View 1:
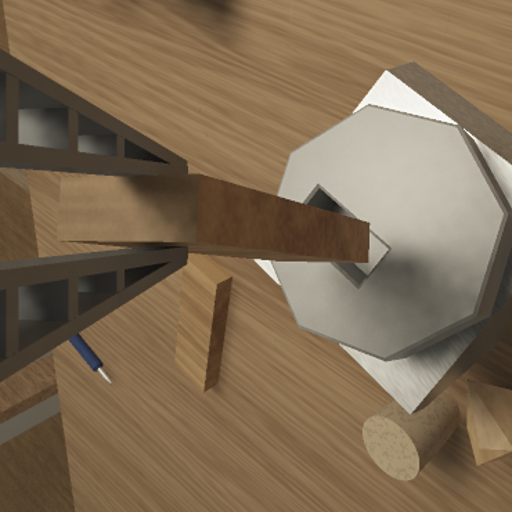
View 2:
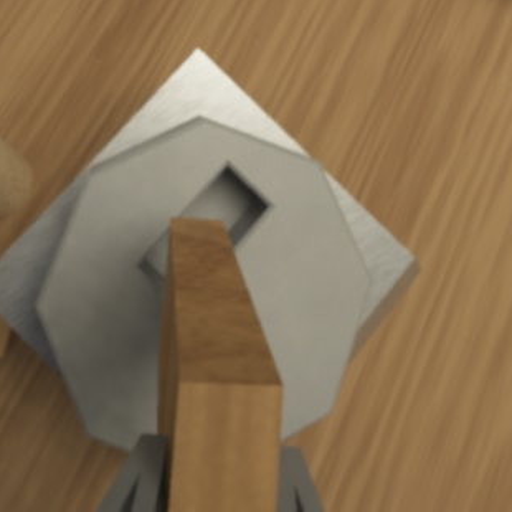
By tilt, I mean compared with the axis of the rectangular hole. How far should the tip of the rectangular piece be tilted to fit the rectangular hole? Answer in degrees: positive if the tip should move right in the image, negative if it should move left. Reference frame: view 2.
-2°
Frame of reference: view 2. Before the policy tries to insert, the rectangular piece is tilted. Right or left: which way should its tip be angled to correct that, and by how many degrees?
Left, 2 degrees
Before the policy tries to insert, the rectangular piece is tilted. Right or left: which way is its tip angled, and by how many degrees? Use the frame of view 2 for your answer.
Right, 2 degrees
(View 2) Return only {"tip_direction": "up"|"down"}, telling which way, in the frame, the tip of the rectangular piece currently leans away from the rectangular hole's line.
{"tip_direction": "up"}
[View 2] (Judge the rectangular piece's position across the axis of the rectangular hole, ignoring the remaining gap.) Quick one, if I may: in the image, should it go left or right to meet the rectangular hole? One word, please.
right
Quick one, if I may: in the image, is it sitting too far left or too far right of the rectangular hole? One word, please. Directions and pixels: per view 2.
left
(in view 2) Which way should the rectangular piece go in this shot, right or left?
It should go right.
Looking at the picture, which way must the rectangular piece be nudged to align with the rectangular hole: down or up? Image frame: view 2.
Up
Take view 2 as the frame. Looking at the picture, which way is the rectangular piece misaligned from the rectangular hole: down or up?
Down
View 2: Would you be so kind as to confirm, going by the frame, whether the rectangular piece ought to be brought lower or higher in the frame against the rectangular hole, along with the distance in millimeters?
Higher, 5.7 mm
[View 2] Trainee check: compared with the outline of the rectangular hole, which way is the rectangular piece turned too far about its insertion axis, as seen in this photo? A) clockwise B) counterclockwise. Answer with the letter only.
B
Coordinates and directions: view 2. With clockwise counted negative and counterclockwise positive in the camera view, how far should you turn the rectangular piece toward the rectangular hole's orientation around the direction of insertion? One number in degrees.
-39°
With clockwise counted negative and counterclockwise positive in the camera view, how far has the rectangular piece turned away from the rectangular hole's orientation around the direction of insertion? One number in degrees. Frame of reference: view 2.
+39°
